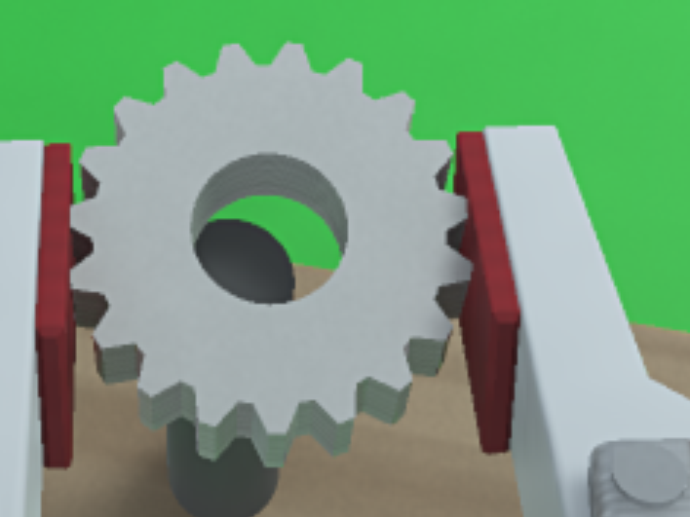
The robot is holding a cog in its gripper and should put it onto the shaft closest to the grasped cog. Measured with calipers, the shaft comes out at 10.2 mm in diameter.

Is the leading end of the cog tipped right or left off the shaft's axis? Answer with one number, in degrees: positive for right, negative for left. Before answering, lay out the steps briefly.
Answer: Leading end at (266, 267)
10 mm back along its center line: (270, 216)
If it were straight, that would be at (269, 209)
The difference has a component of 0.3 px right
At about 13.92 px/mm, that's 0.3 / 13.92 = 0.0 mm
Its top leans asin(0.0 / 10) = 0° that way
=> 0

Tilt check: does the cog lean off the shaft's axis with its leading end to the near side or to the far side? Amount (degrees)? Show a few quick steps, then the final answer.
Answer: If it were straight, the cog would be seen about 24° from end-on
It's seen about 21° from end-on
Its top leans 24 - 21 = 3° to the near side, so its leading end points to the far side
=> far side, 3°

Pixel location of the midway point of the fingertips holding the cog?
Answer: (263, 202)

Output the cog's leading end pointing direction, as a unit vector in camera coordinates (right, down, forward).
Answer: [-0.01, 0.58, 0.81]

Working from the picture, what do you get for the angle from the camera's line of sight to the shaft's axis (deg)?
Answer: 23°

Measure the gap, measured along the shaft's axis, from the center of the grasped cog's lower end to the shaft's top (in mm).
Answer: 1.9 mm

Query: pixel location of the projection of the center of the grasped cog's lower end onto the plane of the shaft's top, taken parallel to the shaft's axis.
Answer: (266, 277)
